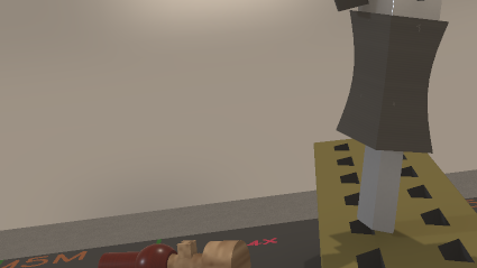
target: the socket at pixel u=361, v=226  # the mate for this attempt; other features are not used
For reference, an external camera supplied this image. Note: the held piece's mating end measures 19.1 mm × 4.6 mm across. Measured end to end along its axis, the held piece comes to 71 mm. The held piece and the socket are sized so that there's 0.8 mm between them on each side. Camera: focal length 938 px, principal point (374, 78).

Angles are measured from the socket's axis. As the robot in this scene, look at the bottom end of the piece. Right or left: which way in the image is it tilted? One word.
left
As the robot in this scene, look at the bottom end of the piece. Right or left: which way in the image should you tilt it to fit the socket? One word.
right
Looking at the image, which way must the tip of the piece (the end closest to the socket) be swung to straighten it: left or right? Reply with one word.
right
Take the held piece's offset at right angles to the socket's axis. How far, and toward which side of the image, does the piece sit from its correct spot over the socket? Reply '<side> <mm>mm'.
right 3mm
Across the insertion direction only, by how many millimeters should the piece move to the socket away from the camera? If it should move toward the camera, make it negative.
+8 mm
